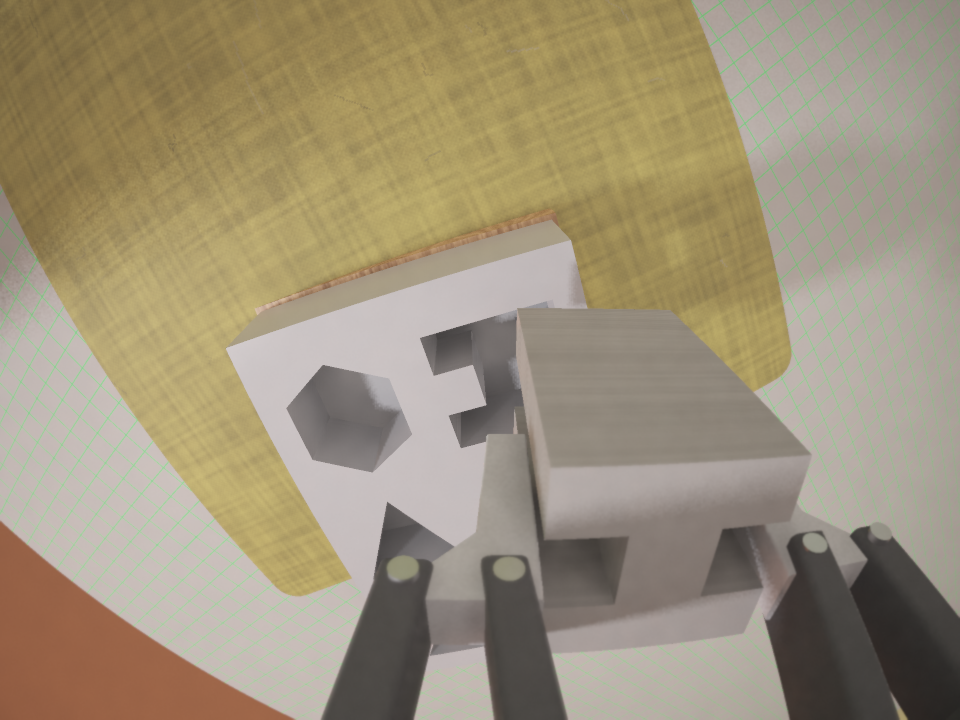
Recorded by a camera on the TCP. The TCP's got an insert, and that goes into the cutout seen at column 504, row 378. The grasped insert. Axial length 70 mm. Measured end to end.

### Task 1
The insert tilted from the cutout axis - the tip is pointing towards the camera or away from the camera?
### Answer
Away
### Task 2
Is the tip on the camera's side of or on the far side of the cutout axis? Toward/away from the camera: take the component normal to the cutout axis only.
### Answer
Camera's side
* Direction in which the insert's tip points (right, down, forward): [0.00, -0.38, 0.92]
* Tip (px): (590,380)
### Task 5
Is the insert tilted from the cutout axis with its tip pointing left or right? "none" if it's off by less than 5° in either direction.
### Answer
none
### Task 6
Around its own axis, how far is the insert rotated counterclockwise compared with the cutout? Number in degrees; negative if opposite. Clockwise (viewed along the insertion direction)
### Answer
-17
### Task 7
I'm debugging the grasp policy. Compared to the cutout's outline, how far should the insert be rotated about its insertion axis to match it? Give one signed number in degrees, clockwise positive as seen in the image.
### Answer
-17°
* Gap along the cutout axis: 22 mm
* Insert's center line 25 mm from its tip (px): (610,427)
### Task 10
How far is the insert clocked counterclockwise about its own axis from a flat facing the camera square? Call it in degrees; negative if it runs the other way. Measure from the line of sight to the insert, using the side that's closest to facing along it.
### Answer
-26
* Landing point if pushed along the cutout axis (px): (574,347)
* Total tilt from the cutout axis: 3°
